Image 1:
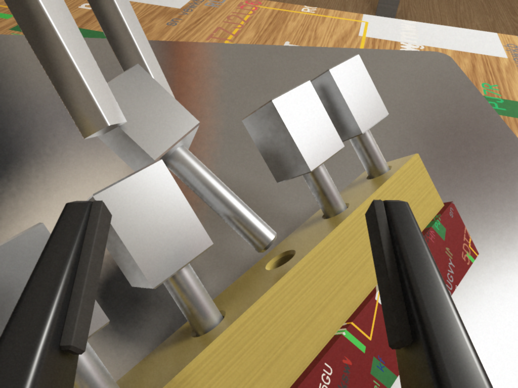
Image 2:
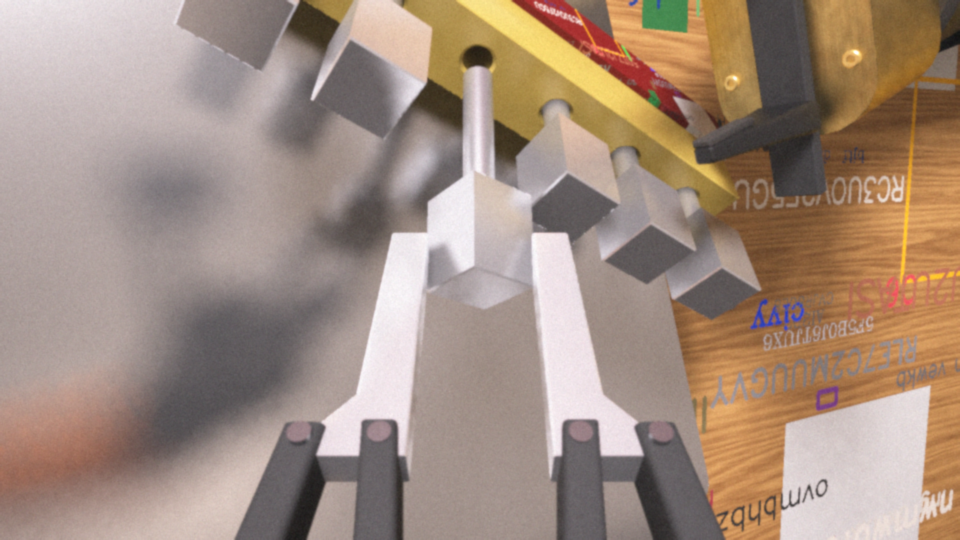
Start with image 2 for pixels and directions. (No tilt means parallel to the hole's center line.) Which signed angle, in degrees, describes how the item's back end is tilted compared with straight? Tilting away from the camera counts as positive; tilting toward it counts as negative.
+17°

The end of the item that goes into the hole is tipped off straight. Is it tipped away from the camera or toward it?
toward

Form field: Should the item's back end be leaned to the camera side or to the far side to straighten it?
The back end should be leaned 17° to the camera side.

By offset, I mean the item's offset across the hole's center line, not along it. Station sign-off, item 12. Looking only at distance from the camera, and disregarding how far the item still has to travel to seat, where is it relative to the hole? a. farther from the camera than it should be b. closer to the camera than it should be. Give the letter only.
a
